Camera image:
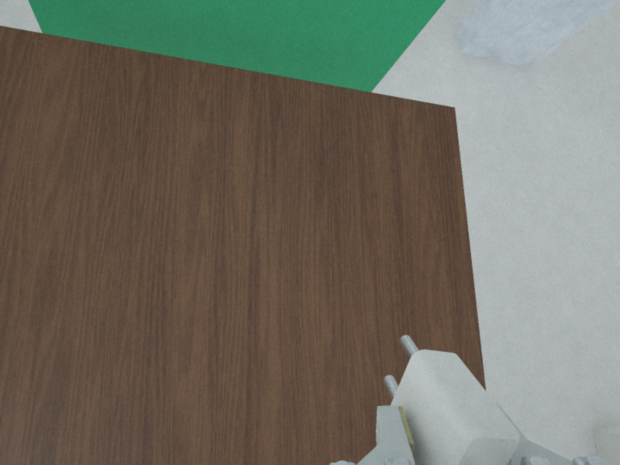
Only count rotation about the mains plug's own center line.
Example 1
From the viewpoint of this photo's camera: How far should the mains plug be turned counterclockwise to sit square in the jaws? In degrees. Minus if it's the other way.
+16
